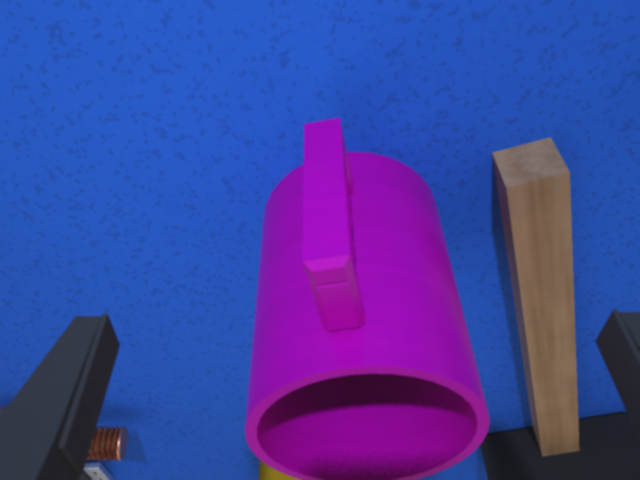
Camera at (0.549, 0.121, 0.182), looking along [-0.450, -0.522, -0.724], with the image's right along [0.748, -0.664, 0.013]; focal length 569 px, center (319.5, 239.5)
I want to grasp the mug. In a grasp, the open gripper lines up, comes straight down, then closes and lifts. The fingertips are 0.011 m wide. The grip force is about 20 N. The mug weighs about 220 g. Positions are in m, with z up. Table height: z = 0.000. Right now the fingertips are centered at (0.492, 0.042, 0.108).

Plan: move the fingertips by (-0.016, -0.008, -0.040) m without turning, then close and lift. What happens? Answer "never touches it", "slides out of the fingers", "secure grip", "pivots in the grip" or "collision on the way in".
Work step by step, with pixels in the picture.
Open fingertips: (141, 252) and (507, 250)
Their height above the table: 0.068 m
Way in: clear.
The fingers overlap it by 0.018 m from their tips.
Width at the pads: 0.014 m
Once gripped, the pads press on it head-on.
Weight: about 220 g
Center of mass: (353, 287), 0.047 m horizontally from the middle of where it's gripped
The pads can hold that.
Answer: secure grip

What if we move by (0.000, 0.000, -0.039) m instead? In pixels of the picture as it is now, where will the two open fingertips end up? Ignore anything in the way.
(151, 210) and (548, 208)

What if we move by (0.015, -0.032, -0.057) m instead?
(280, 204) and (623, 202)
